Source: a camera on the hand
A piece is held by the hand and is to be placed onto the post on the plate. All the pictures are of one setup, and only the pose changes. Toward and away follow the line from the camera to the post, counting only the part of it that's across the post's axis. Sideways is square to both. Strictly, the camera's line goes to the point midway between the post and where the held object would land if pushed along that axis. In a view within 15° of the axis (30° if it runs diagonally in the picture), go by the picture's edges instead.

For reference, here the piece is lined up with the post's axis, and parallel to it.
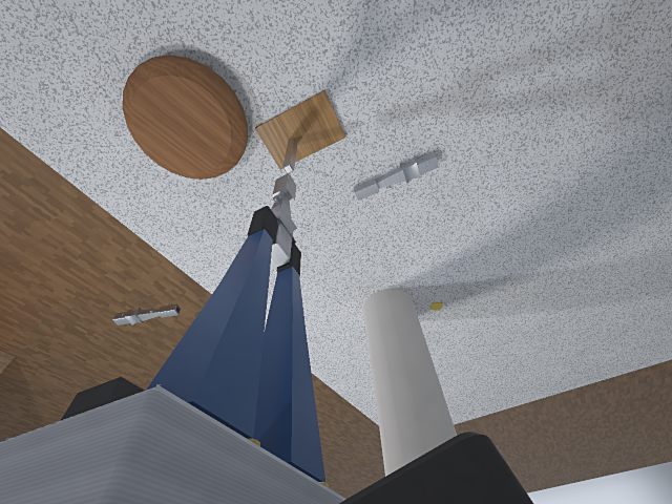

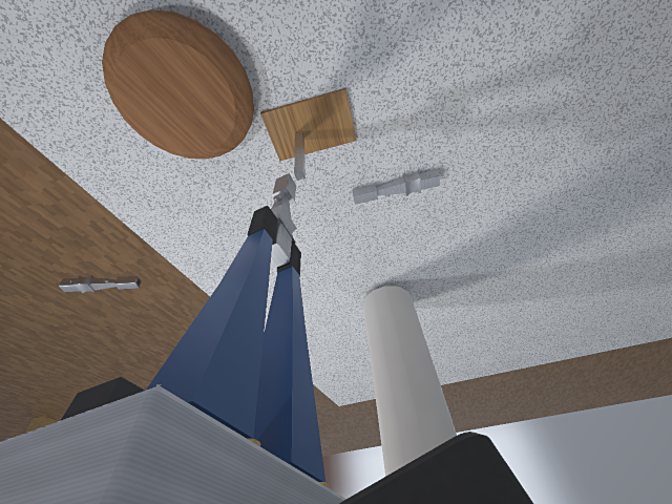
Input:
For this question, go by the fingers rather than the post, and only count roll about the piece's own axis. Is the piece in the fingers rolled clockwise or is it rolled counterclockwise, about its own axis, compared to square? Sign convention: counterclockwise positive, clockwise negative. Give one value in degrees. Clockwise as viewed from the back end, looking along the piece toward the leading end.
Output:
-2

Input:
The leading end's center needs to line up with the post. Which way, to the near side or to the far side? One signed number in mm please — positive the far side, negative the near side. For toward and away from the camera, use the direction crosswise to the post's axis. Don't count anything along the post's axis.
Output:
-3.7

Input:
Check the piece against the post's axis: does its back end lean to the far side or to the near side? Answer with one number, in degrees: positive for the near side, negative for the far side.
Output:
9

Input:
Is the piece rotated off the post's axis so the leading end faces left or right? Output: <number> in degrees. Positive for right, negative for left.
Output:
3

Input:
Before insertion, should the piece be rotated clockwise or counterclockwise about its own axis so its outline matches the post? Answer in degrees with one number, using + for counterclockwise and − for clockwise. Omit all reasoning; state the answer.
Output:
-9
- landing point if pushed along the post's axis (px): [286, 180]
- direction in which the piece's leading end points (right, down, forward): [-0.06, -0.61, 0.79]

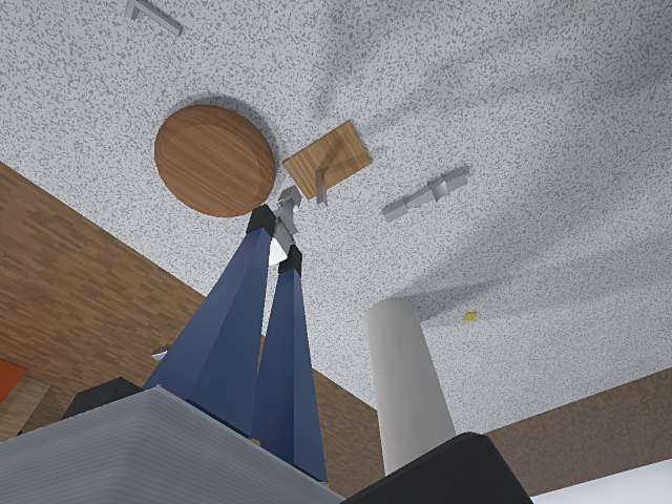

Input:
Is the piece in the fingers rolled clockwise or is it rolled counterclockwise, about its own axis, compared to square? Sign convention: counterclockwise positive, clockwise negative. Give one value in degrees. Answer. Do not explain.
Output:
0

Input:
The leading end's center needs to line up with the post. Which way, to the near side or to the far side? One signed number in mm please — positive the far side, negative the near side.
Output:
12.3

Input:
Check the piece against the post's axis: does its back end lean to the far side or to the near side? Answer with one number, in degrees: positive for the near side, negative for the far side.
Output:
7

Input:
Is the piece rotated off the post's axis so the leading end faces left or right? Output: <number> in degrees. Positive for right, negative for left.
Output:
5

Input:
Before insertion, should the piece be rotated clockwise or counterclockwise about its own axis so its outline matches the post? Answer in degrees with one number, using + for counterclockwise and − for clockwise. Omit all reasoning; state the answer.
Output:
5
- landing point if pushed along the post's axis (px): [292, 190]
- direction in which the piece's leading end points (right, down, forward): [0.00, -0.50, 0.87]

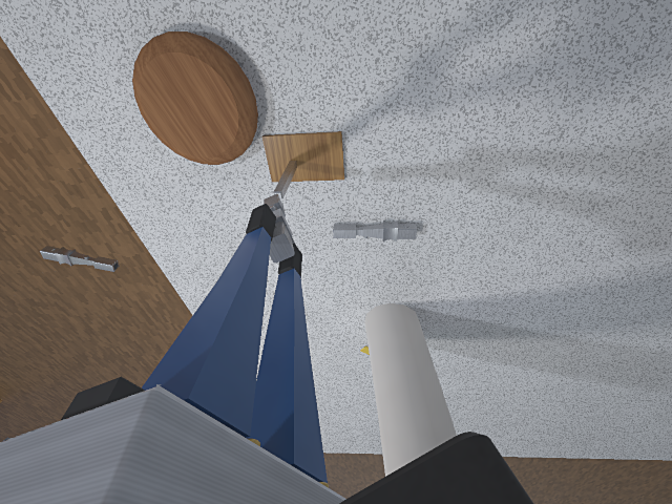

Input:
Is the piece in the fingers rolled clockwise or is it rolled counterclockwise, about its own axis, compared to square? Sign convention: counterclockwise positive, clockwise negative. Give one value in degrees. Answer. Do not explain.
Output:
-8

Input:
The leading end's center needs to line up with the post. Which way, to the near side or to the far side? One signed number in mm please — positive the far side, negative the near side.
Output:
1.2

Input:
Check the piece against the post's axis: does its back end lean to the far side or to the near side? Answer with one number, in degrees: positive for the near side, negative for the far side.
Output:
20

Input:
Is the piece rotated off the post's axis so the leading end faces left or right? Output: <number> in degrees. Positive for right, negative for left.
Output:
-8

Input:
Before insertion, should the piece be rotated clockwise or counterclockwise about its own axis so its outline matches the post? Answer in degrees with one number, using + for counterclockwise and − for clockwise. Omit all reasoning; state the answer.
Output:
-15
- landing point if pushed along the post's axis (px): [278, 194]
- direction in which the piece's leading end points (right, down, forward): [-0.21, -0.41, 0.89]

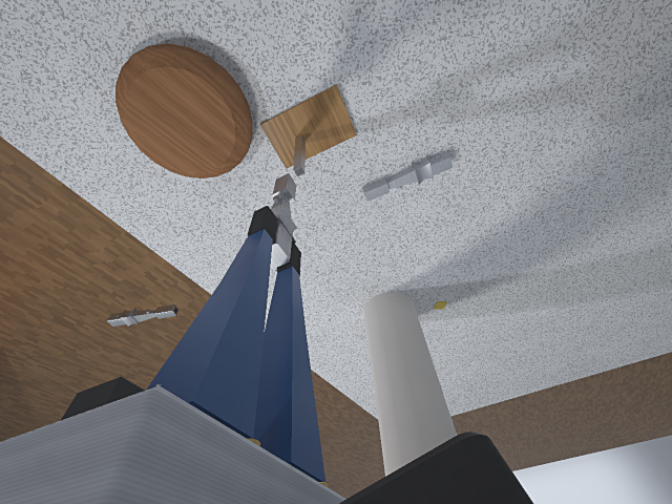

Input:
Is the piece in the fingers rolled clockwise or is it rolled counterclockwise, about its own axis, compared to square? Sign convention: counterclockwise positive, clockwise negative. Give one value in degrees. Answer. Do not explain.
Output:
0

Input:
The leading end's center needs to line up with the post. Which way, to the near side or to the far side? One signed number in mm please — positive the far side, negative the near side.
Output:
-5.9

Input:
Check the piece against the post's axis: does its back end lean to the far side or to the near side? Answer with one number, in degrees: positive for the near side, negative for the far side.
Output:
2

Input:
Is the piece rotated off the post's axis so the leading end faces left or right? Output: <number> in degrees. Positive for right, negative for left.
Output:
1

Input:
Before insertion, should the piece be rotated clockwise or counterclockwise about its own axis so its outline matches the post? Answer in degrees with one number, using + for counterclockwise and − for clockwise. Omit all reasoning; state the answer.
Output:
-1
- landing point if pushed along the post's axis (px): [286, 178]
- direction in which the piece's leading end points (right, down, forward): [-0.06, -0.61, 0.79]

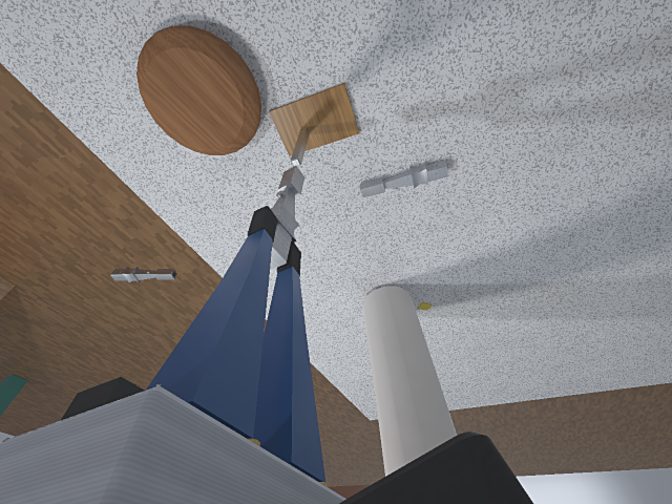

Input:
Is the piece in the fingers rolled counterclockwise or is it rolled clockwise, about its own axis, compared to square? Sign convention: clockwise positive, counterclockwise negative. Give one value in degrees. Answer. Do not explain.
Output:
-5

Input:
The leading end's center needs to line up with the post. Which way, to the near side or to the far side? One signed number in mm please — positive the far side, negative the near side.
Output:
4.7

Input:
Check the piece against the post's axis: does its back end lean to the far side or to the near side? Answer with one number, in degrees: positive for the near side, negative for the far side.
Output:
0

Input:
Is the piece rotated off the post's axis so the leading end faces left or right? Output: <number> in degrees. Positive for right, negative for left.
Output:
0

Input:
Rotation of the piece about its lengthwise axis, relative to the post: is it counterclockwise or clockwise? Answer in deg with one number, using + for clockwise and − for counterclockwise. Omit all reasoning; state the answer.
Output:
-11
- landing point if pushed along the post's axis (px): [299, 158]
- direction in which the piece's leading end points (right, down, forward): [0.04, -0.68, 0.73]

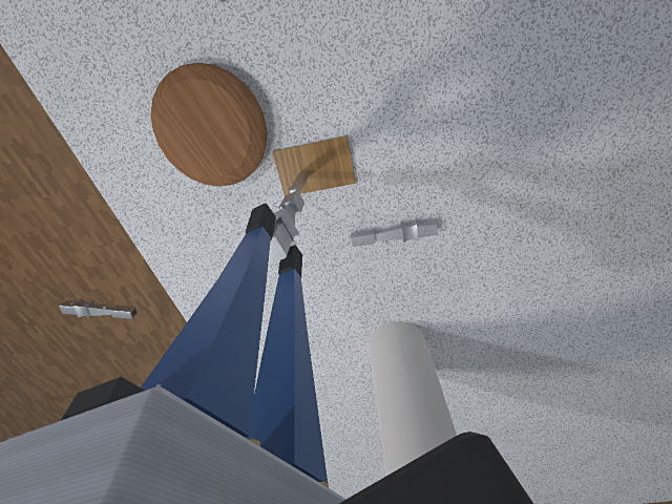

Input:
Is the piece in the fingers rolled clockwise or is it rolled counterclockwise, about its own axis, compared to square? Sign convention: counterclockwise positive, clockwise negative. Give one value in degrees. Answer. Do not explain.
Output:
0

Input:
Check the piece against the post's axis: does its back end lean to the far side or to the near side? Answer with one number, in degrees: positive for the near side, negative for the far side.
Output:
1

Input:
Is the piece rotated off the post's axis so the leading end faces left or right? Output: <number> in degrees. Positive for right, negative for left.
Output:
-1

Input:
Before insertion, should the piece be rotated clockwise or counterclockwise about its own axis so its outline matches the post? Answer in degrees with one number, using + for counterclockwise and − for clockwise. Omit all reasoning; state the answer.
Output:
-14
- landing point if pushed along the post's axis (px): [297, 194]
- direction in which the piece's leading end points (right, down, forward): [0.02, -0.45, 0.89]
